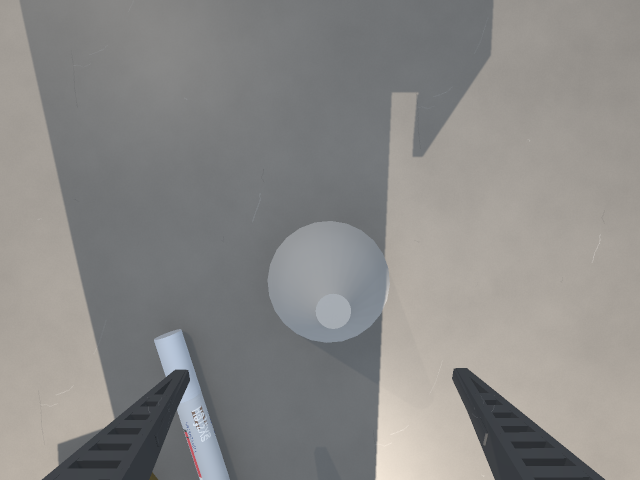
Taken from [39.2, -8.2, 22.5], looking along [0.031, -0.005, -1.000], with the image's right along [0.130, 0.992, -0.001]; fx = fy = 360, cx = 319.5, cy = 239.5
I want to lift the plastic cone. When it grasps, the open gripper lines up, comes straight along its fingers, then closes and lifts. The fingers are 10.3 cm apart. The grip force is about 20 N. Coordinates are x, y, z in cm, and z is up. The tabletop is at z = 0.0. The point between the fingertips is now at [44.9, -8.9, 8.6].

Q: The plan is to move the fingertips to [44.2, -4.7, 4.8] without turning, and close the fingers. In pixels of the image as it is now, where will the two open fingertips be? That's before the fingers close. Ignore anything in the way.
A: [298, 318] and [504, 317]

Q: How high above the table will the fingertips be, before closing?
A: 4.8 cm

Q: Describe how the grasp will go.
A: A finger hits the plastic cone on the way in.

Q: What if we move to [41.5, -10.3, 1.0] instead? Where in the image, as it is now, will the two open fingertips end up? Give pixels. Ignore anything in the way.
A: [204, 271] and [375, 270]

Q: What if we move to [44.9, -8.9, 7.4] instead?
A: [199, 363] and [442, 361]

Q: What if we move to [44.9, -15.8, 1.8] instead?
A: [113, 342] and [290, 341]

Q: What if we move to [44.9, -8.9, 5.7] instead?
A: [212, 350] and [429, 349]
